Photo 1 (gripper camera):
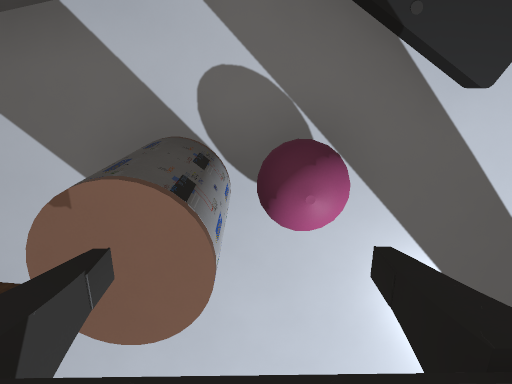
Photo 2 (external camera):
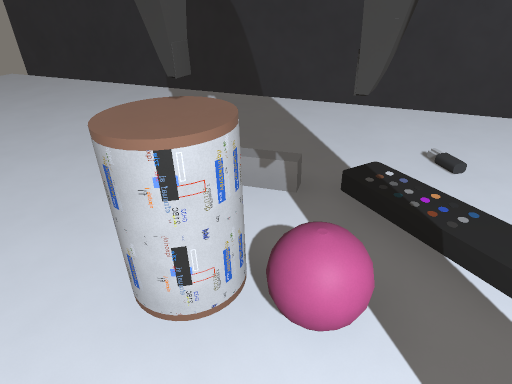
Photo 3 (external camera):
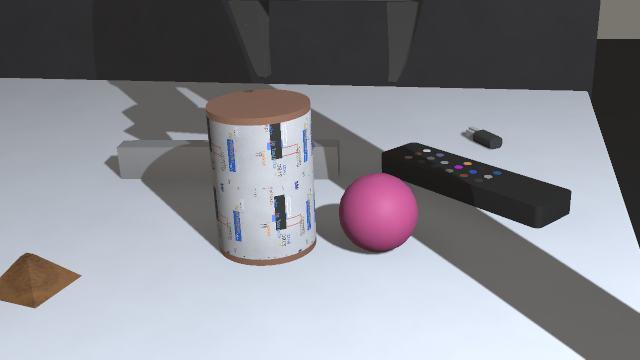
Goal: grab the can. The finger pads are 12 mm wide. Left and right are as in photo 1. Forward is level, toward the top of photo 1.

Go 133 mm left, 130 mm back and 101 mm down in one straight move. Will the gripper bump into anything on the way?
Yes
